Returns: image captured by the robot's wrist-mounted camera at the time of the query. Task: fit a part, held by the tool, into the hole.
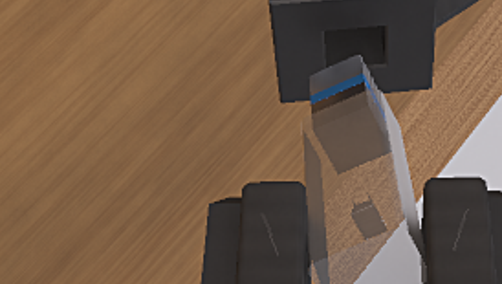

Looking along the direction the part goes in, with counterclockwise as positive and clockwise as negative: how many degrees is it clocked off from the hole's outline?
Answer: 21°

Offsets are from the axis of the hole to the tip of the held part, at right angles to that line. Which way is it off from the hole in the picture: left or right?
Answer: Left

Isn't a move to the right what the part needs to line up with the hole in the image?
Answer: Yes

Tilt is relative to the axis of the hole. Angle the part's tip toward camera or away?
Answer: toward

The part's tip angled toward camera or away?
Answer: away
